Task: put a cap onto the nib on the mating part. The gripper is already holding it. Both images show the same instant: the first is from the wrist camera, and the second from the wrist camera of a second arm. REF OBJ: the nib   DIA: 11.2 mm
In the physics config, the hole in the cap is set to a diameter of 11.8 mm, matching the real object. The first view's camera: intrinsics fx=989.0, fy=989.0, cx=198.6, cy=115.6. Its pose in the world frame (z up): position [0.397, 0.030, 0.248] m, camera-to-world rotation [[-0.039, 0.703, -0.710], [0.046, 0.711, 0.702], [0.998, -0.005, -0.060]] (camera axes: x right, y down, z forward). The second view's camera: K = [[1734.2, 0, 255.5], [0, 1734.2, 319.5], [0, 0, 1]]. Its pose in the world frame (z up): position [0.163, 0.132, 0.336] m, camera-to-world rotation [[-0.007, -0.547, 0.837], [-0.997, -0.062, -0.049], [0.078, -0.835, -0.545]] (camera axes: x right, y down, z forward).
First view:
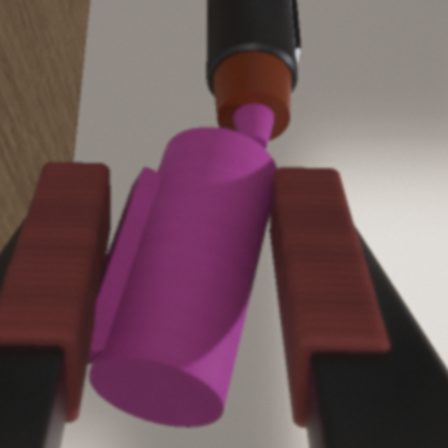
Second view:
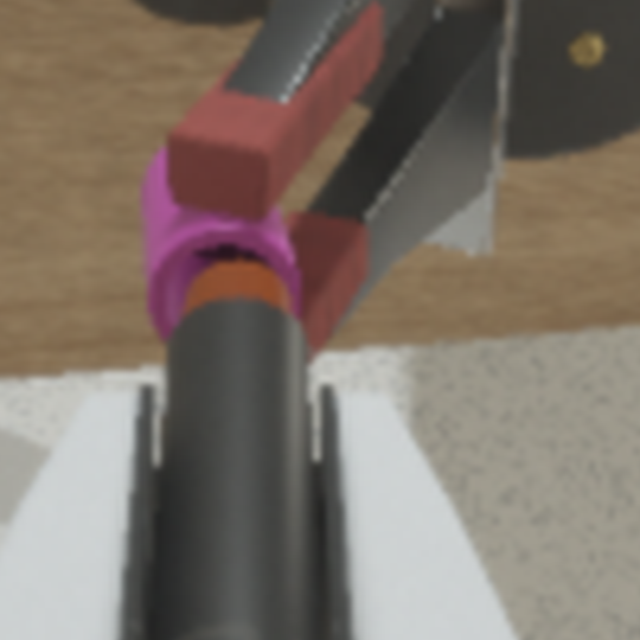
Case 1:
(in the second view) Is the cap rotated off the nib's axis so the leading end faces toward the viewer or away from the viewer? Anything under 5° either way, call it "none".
Toward
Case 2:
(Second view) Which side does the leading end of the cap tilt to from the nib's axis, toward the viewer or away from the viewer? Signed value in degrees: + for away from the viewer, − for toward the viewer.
-12.7
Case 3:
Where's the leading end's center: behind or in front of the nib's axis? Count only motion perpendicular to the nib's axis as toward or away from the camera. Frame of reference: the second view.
Behind
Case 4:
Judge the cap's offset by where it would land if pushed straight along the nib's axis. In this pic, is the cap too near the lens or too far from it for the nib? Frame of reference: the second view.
Too far
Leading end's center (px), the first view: x=221, y=164
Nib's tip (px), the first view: x=254, y=145
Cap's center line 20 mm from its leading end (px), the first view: x=184, y=292
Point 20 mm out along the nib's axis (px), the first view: x=259, y=266
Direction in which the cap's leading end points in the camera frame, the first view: [0.23, -0.73, 0.64]
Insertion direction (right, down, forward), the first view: [0.01, -0.70, 0.71]
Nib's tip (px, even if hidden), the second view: x=238, y=276
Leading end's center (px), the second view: x=224, y=299
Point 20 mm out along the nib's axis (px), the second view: x=238, y=173
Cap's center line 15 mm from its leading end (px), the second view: x=216, y=248
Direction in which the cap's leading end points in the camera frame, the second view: [0.08, 0.38, -0.92]
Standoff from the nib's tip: 0.2 cm
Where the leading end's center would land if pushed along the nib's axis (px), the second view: x=224, y=313
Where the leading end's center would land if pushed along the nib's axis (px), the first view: x=221, y=151
